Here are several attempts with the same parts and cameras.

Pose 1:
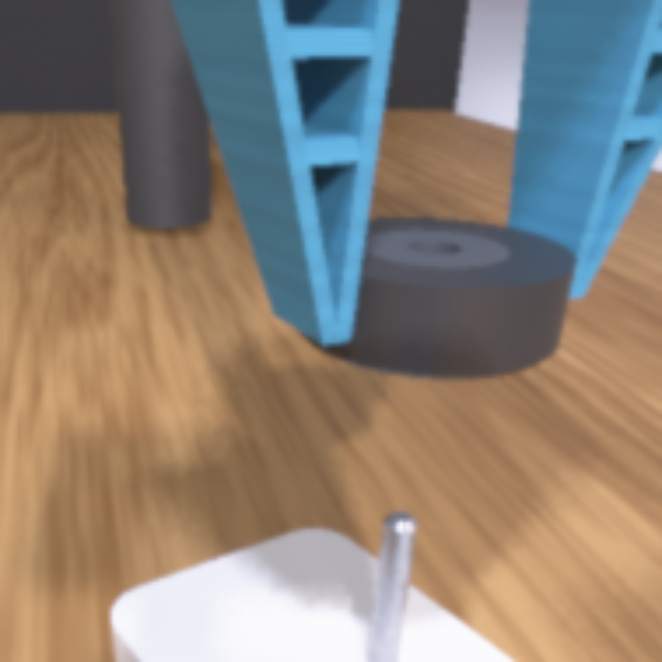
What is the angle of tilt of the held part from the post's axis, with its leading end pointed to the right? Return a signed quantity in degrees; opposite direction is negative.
0

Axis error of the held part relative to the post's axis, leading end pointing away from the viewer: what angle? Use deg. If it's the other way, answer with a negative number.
0

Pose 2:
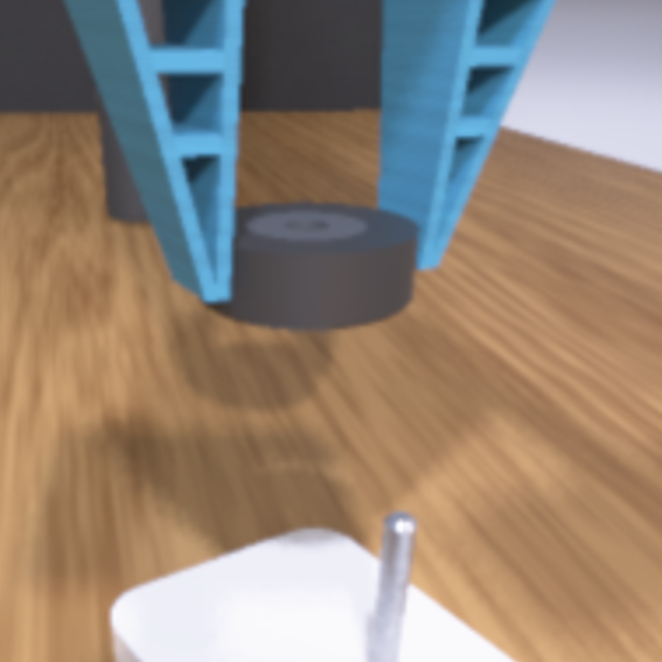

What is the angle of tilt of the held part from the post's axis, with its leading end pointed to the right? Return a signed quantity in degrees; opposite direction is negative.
1

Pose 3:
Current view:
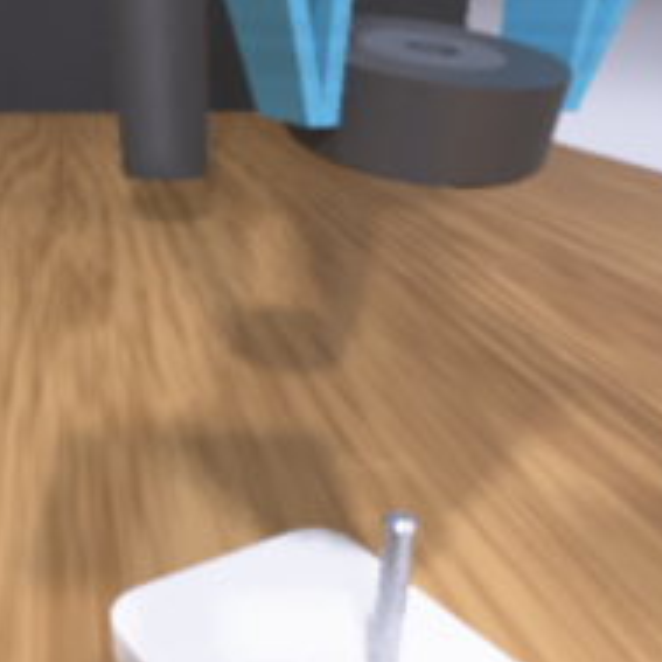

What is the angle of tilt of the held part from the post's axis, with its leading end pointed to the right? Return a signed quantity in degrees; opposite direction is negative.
-7

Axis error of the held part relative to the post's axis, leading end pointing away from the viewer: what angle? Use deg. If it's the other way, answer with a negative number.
8

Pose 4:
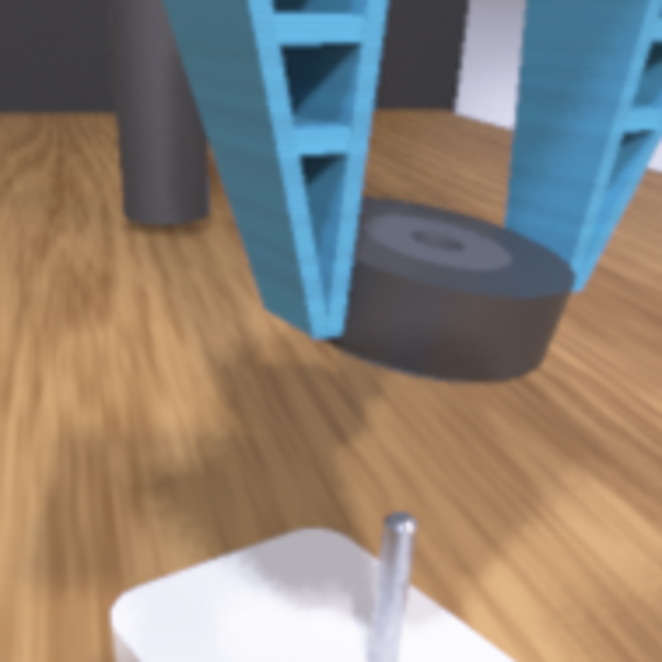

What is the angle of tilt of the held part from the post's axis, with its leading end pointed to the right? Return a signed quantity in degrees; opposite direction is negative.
-9

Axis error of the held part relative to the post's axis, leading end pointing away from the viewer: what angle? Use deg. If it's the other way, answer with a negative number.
2

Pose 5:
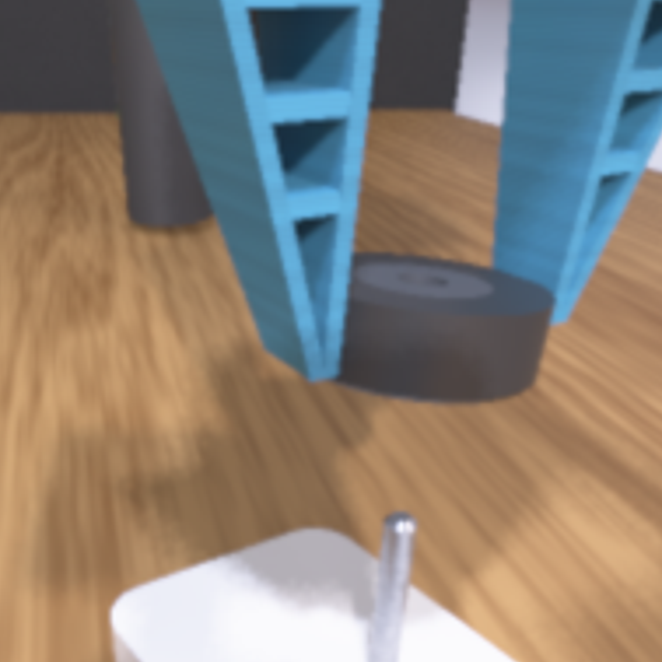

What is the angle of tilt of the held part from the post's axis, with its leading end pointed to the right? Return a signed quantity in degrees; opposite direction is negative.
-3

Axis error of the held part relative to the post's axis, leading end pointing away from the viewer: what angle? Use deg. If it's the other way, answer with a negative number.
-4

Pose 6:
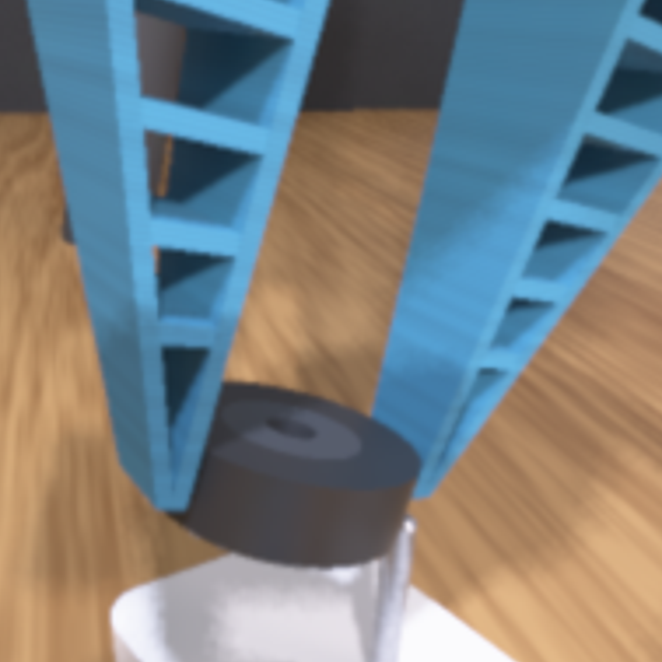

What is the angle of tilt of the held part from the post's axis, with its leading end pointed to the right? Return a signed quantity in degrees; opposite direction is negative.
-11

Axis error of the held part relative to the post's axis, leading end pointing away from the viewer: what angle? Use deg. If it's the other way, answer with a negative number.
-8
